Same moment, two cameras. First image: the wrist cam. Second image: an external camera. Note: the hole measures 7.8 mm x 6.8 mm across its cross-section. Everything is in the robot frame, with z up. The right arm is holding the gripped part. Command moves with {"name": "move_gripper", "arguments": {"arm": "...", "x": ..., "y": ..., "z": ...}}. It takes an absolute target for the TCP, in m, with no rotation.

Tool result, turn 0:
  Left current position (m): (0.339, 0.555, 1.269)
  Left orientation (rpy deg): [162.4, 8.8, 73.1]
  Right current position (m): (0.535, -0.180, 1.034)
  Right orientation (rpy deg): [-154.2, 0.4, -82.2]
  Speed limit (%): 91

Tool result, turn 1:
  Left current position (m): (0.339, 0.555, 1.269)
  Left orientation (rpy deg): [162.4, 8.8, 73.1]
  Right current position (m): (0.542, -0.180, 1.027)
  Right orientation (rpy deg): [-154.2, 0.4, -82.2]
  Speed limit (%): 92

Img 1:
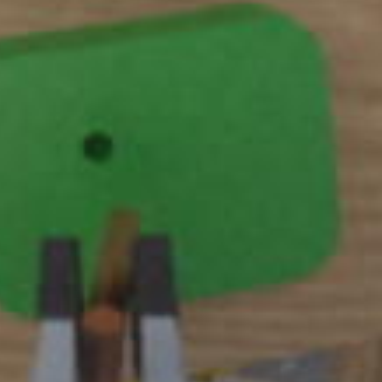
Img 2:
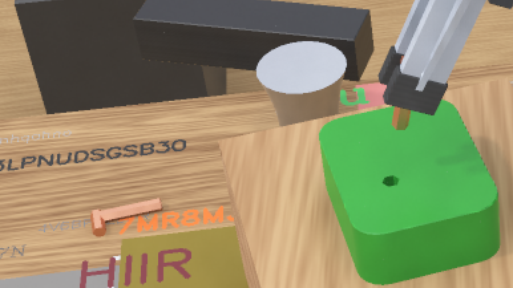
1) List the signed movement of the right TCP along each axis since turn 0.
(0.007, 0.000, -0.007)
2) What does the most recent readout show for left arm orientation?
[162.4, 8.8, 73.1]
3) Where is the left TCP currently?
(0.339, 0.555, 1.269)
